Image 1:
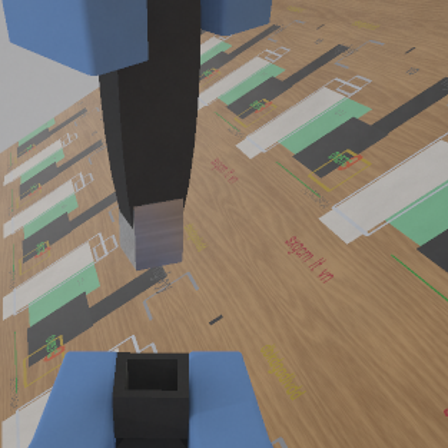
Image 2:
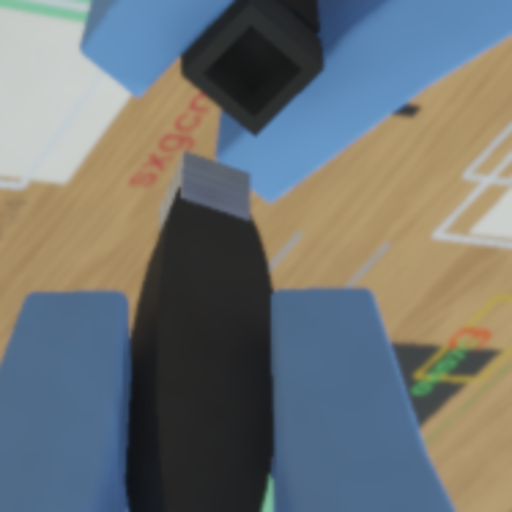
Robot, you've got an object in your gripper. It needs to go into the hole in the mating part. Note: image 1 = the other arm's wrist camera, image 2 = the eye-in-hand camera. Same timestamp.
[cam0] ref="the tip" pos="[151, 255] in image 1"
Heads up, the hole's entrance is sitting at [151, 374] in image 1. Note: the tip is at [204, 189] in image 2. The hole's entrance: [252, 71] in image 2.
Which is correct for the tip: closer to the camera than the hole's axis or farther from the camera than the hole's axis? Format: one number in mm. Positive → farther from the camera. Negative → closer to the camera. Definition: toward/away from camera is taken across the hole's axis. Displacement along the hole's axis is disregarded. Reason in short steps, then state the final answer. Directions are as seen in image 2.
Image 2: tip at [204, 189], hole at [252, 71]
Image 1: tip at [151, 255], hole at [151, 374]
Let g be the gap along the axis, d the offset away from image 2's camera, and s the offset to the right in image 2
s ≈ -4.1 mm
In image 2 it looks 9.4 mm out along the axis: 0.41 g + 0.91 d + 0.03 s = 9.4
In image 1 it looks 13.9 mm out along the axis: 0.8 g + 0.46 d - 0.39 s = 13.9
Solving: g = 12.6 mm, d = 4.8 mm
Answer: 4.8

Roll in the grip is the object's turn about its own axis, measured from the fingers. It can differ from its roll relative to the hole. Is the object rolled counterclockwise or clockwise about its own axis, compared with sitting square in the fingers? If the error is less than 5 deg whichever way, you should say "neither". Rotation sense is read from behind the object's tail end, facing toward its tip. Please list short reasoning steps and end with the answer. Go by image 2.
Across its tip, its midline runs from [171, 178] to [237, 200]
Square in the fingers, that would run from [169, 189] to [239, 189]
So it's rolled about 21° clockwise
Answer: Clockwise

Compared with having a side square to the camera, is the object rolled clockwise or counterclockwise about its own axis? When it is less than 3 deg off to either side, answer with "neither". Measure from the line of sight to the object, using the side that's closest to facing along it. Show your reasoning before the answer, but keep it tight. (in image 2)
Across its tip, its midline runs from [171, 178] to [237, 200]
Square to the camera, that would run from [169, 188] to [239, 190]
So it's rolled about 19° clockwise
Answer: Clockwise

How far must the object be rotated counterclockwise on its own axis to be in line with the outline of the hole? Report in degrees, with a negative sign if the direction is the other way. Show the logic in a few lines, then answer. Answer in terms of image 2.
Across its tip, its midline runs from [171, 178] to [237, 200]
Matched to the hole, that would run from [178, 168] to [230, 210]
So it's rolled about 22° counterclockwise
Answer: -22
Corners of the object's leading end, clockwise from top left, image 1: [120, 248], [165, 239], [182, 262], [135, 271]
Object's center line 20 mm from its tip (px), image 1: [148, 90]
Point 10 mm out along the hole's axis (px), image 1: [150, 304]
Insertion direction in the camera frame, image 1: [0.00, 0.82, 0.58]
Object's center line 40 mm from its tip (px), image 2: [199, 488]
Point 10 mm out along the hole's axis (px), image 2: [254, 123]
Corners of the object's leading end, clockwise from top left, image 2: [183, 148], [249, 171], [224, 229], [159, 207]
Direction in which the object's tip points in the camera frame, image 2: [-0.01, -0.52, 0.85]
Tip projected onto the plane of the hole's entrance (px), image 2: [205, 120]
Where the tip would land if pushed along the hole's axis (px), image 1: [152, 344]
